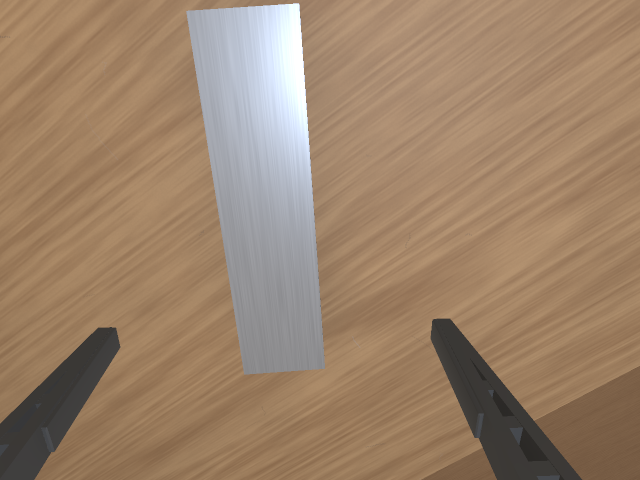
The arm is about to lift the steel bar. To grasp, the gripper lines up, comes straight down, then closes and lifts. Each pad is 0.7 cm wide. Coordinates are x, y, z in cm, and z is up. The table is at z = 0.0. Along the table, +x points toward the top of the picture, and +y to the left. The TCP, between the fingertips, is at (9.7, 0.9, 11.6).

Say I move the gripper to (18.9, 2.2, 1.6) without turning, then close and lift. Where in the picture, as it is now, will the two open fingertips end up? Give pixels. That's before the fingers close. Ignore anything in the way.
(141, 12) and (360, 11)

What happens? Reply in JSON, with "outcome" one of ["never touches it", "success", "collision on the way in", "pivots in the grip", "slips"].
{"outcome": "pivots in the grip"}

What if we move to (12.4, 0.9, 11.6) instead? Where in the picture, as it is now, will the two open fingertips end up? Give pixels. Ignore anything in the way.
(101, 252) and (440, 245)

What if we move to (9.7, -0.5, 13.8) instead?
(140, 390) and (510, 379)

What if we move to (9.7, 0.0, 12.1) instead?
(145, 347) and (469, 339)

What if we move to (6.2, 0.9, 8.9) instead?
(163, 370) and (405, 363)

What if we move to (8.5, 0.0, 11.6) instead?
(157, 369) and (457, 360)

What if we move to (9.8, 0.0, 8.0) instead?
(181, 275) and (431, 269)

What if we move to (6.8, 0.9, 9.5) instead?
(154, 371) and (408, 363)
